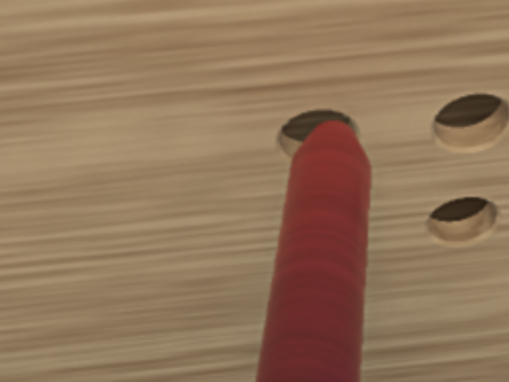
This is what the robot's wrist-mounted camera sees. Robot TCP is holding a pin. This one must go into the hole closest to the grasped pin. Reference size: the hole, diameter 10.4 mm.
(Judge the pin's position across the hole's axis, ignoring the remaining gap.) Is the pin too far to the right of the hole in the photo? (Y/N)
Y

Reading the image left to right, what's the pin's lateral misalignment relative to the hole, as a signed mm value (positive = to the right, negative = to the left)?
+2.1 mm

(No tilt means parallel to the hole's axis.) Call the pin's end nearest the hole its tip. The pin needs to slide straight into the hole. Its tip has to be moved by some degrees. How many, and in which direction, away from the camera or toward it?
12.0 degrees, toward the camera.

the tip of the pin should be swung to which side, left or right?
left

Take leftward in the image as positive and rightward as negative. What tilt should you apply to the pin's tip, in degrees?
10.3°

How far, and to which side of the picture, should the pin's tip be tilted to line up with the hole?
10.3° to the left

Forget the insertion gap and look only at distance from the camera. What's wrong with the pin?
Too close to the camera.

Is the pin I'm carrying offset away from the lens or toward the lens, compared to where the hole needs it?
It's offset toward the lens.
